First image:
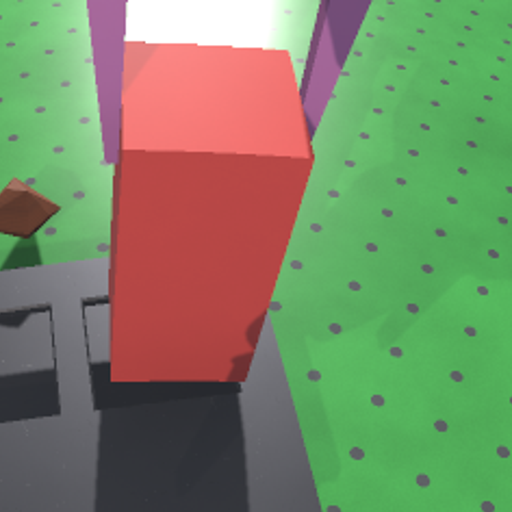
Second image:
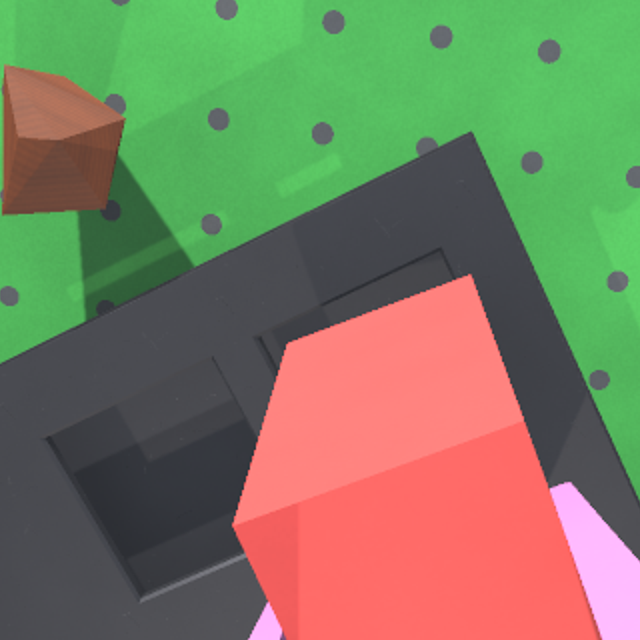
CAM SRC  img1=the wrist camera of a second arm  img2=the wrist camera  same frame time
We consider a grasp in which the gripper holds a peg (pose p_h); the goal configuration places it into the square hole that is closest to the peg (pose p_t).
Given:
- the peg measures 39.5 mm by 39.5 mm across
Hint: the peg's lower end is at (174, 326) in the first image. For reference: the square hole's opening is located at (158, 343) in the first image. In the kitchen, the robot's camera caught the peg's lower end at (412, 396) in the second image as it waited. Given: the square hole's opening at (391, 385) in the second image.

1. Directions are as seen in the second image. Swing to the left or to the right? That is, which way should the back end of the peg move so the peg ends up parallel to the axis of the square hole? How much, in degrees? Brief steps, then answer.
Leading end at (412, 396)
50 mm back along its center line: (420, 489)
If it were straight, that would be at (392, 480)
The difference has a component of 30.1 px to the right
At about 6.08 px/mm, that's 30.1 / 6.08 = 5.0 mm
Its back end leans asin(5.0 / 50) = 6° that way, so its leading end points to the left
Final answer: 6° left
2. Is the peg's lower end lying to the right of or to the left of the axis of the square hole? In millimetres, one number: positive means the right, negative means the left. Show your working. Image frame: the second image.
Leading end at (412, 396), square hole at (391, 385)
Gap along the axis ≈ 9.7 mm
Pushed straight in, it lands at (416, 384)
Its miss has a component of 22.8 px to the right
Scale that way ≈ 4.65 px/mm
Offset = 22.8 / 4.65 = 4.9 mm
Final answer: 4.9
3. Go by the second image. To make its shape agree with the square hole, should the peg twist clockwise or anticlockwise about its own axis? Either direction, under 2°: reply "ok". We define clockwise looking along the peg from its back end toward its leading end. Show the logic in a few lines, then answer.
Across its leading end, its midline runs from (324, 429) to (503, 363)
Matched to the square hole, that would run from (327, 436) to (499, 355)
So it's rolled about 5° clockwise
Final answer: anticlockwise
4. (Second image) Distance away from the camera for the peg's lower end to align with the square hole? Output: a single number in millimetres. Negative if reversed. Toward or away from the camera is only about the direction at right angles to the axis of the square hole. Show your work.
The second image: leading end at (412, 396), square hole at (391, 385)
The first image: leading end at (174, 326), square hole at (158, 343)
Let g be the gap along the axis, d the offset away from the second image's camera, and s the offset to the right in the second image
s ≈ 4.9 mm
In the second image it looks 0.8 mm out along the axis: 0.28 g + 0.96 d - 0.03 s = 0.8
In the first image it looks 5.1 mm out along the axis: 0.62 g - 0.65 d - 0.44 s = 5.1
Solving: g = 9.8 mm, d = -1.9 mm
Final answer: 1.9
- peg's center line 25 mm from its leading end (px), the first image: (183, 274)
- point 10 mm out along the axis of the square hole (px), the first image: (157, 322)
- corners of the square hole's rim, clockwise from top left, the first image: (83, 299), (214, 285), (239, 391), (96, 408)
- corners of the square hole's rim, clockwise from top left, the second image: (256, 338), (439, 251), (525, 433), (347, 509)
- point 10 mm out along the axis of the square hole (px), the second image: (387, 398)
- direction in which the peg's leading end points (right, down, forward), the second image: [-0.03, -0.34, 0.94]
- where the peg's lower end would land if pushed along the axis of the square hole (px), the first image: (174, 345)
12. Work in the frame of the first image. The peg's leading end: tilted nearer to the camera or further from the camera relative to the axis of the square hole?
further
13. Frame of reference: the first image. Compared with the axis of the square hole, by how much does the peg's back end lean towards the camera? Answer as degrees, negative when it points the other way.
3
